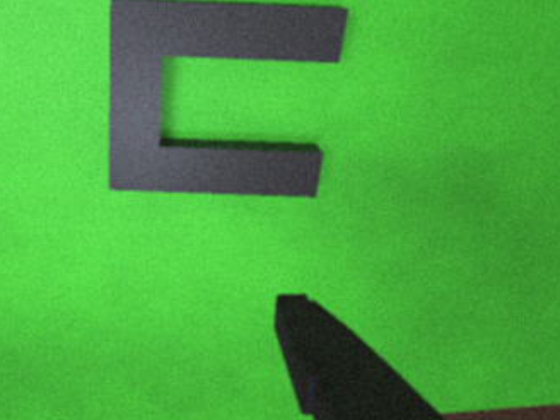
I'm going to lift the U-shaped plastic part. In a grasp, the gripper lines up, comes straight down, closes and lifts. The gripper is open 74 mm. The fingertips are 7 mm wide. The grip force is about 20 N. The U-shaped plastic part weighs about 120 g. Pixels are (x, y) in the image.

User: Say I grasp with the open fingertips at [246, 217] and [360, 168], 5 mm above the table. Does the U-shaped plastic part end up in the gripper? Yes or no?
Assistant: No
